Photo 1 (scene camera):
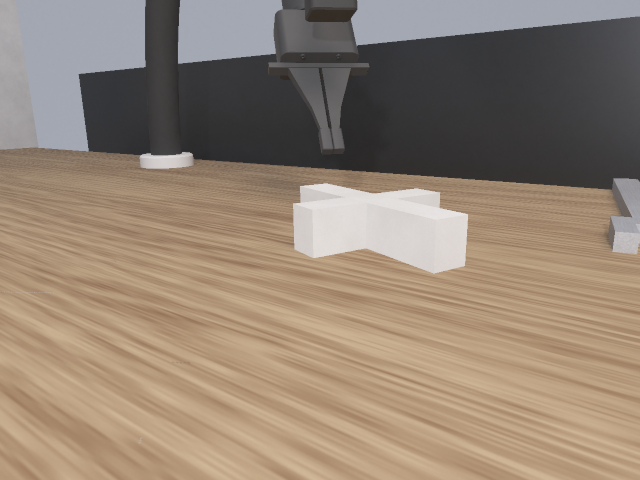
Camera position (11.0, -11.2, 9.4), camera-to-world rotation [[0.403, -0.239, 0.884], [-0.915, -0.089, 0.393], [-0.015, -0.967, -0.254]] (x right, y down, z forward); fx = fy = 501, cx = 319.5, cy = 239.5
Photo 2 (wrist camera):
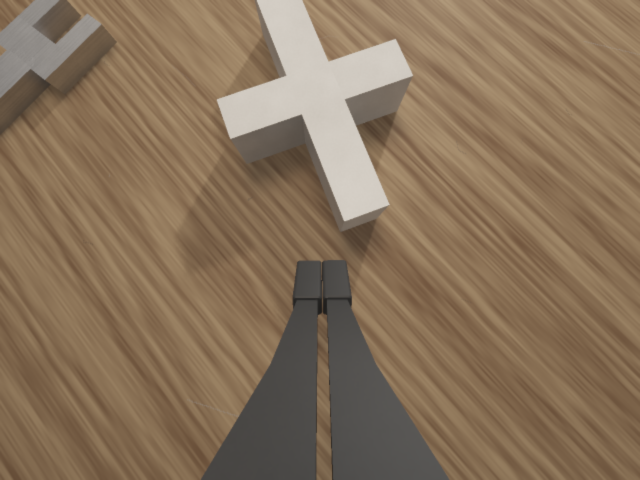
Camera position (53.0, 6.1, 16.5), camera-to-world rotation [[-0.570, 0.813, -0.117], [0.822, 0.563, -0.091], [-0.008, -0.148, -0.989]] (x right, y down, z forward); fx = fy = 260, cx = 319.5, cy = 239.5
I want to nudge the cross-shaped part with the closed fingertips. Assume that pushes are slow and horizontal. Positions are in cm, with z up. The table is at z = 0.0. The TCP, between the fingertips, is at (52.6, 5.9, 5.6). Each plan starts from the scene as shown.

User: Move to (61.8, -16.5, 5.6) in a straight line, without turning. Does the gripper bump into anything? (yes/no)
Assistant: no

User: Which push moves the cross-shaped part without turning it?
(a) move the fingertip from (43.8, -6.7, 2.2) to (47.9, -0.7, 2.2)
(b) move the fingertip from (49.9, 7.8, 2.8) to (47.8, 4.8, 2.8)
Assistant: (b)

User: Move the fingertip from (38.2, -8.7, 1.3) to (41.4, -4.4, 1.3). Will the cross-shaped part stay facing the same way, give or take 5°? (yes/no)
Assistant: yes

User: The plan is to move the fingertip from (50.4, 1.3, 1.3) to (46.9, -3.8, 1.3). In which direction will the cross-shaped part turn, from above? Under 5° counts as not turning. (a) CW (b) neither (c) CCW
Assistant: a

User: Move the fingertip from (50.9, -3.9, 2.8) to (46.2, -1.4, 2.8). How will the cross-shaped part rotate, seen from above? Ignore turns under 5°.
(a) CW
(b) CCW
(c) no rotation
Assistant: c

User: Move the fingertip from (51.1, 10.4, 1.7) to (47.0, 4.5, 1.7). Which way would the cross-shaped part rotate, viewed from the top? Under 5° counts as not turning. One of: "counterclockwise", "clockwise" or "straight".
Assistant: straight

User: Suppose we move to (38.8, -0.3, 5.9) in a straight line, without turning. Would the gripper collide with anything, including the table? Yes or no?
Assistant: No

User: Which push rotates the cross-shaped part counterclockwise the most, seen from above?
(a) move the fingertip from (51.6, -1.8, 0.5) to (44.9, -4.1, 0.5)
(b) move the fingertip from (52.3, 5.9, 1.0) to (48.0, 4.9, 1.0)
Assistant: (b)

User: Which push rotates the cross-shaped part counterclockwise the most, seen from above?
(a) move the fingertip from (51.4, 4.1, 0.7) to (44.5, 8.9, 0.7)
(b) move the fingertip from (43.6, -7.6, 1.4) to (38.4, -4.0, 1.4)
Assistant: (a)
